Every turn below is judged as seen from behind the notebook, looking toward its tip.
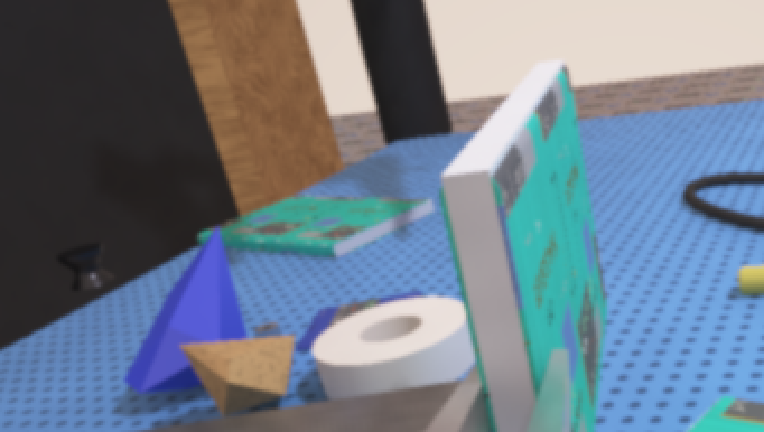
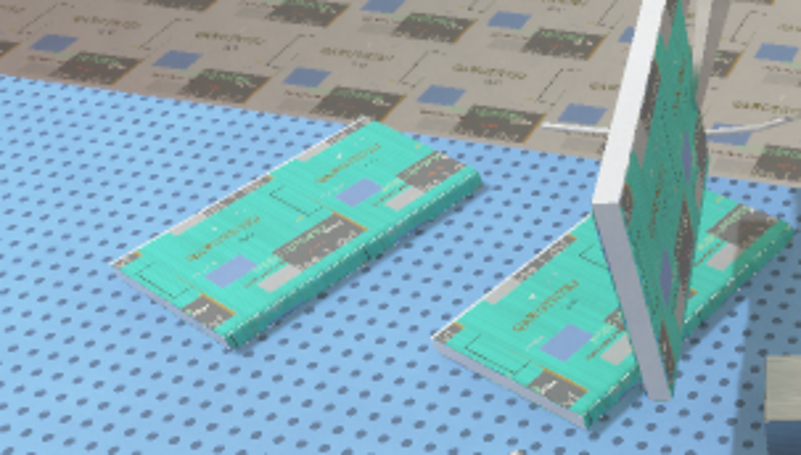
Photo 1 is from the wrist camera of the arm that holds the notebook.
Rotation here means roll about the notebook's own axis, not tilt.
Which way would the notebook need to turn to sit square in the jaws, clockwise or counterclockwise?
Clockwise
